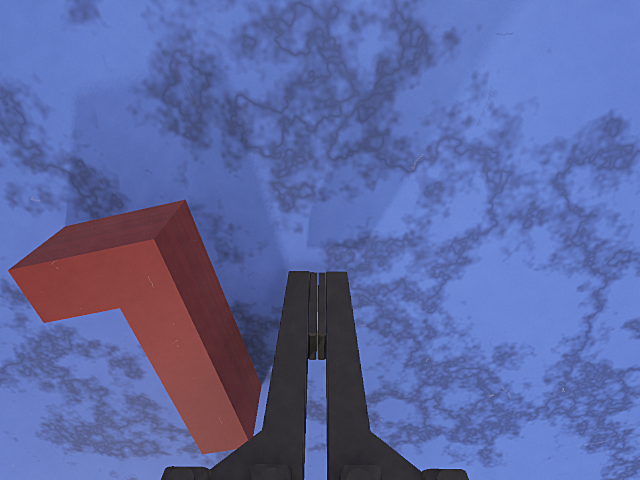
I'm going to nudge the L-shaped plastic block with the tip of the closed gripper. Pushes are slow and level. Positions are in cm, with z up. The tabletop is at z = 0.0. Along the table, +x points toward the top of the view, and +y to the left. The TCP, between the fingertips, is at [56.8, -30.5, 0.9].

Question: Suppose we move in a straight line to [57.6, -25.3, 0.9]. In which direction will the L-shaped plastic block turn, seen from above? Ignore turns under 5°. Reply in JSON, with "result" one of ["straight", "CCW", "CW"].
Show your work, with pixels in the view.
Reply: The push goes from [317, 284] to [134, 261].
In the view, it goes mostly left.
The center of mass is at [172, 319]. Projected to the push's height, it's at [176, 312].
The push's line passes above the center of mass.
Pushing left, above the center of mass, turns it counterclockwise.
Answer: {"result": "CCW"}

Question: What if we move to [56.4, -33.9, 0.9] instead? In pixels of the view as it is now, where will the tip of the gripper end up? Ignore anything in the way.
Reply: [432, 295]
